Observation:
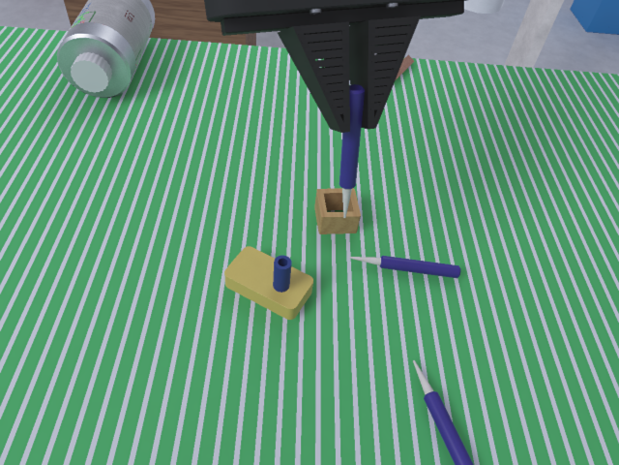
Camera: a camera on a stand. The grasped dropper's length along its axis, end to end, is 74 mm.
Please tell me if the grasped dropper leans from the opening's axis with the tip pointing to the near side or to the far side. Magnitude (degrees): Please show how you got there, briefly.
If it were straight, the grasped dropper would be seen about 44° from end-on
It's seen about 52° from end-on
Its top leans 52 - 44 = 8° to the far side, so its tip points to the near side
Answer: near side, 8 degrees
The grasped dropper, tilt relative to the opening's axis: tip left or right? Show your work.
Tip at (344, 217)
50 mm back along its center line: (351, 135)
If it were straight, that would be at (359, 144)
The difference has a component of 8.2 px left
At about 2.13 px/mm, that's 8.2 / 2.13 = 3.8 mm
Its top leans asin(3.8 / 50) = 4° that way, so its tip points right
Answer: right
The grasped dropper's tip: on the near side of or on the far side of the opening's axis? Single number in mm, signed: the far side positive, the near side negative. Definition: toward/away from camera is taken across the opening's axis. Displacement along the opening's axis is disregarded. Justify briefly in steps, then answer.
Tip at (344, 217), opening at (282, 262)
Gap along the axis ≈ 34.1 mm
Pushed straight in, it lands at (337, 256)
Its miss has a component of 12.6 px to the far side
Scale that way ≈ 1.34 px/mm
Offset = 12.6 / 1.34 = 9.4 mm
Answer: 9.4
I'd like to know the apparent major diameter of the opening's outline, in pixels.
10 px
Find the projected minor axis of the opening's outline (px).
8 px
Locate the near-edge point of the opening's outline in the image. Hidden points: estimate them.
(282, 266)
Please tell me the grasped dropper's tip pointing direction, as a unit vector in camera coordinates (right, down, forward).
[-0.01, 0.77, 0.64]
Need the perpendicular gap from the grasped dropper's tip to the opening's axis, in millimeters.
32.5 mm
